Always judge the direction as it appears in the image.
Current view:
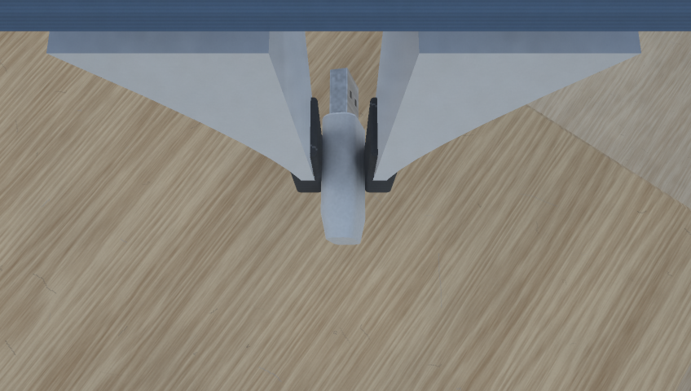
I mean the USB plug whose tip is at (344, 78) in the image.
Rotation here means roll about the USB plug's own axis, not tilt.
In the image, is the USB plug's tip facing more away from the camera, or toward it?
Away

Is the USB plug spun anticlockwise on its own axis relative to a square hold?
Yes
